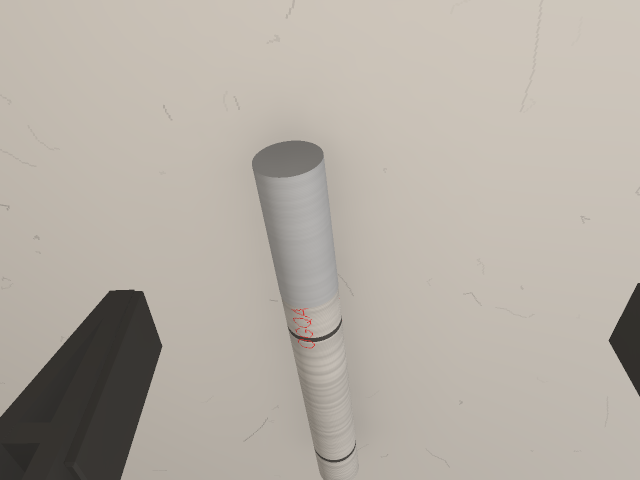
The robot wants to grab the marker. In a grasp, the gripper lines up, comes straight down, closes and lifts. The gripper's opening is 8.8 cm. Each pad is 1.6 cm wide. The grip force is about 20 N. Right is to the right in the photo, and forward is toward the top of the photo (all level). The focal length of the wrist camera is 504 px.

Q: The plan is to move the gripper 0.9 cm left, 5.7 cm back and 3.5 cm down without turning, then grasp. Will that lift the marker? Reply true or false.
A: true
